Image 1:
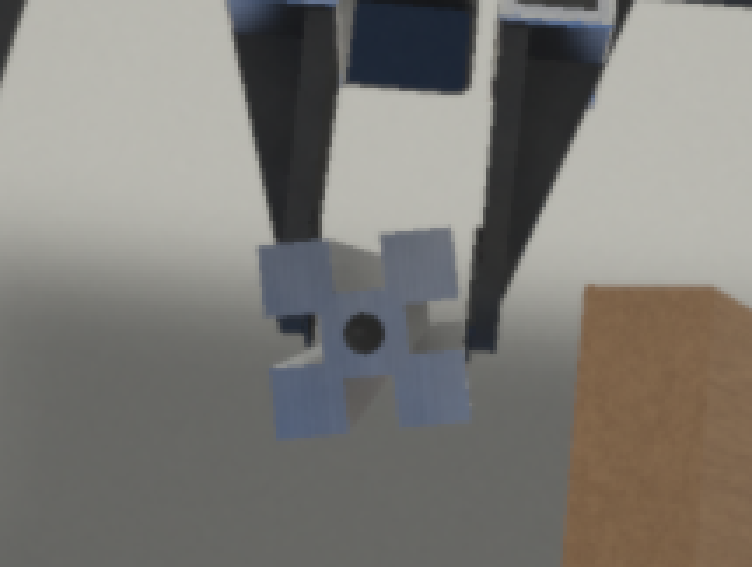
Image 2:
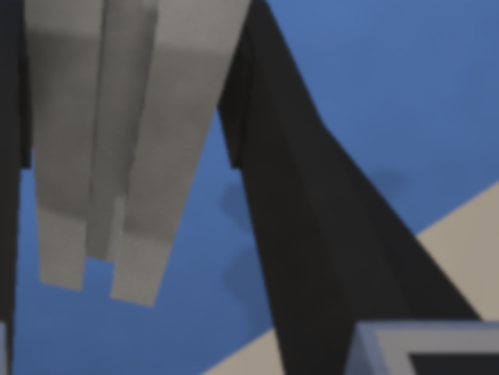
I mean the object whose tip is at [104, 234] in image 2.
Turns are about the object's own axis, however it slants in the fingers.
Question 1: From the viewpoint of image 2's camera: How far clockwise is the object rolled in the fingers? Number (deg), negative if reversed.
11
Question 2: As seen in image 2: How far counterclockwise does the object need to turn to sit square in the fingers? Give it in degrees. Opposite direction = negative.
11
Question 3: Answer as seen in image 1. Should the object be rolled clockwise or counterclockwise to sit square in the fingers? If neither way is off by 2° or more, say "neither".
clockwise
